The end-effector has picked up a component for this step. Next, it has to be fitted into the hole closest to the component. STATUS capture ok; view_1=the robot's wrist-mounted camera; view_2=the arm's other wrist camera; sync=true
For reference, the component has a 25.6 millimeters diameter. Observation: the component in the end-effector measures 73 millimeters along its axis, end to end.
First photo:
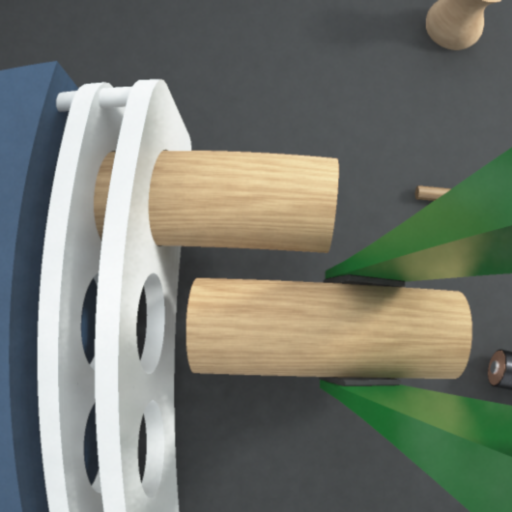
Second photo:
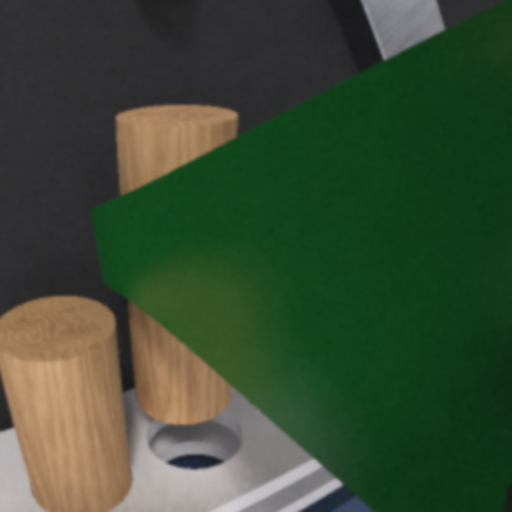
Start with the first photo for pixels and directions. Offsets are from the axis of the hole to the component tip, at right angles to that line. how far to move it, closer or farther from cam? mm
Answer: closer, 5.7 mm
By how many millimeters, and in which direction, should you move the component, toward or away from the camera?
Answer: 5.7 mm toward the camera
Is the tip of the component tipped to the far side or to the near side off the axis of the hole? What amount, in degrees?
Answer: 0°
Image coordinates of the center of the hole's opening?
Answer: (151, 323)
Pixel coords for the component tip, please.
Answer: (196, 325)
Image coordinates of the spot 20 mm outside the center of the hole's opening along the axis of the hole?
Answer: (225, 326)
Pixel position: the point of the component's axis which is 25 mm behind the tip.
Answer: (286, 328)
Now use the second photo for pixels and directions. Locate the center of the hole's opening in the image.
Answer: (194, 435)
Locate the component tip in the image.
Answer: (183, 392)
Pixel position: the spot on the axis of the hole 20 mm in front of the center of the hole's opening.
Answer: (194, 377)
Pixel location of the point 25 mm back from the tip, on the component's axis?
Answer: (181, 312)
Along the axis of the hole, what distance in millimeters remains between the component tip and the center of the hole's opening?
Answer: 11.2 mm
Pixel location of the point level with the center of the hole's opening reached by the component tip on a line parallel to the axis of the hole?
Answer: (184, 423)
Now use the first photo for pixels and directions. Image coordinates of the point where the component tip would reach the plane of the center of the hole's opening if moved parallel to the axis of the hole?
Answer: (157, 323)
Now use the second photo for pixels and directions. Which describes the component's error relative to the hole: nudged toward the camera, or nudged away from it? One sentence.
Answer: It's nudged away from the camera.
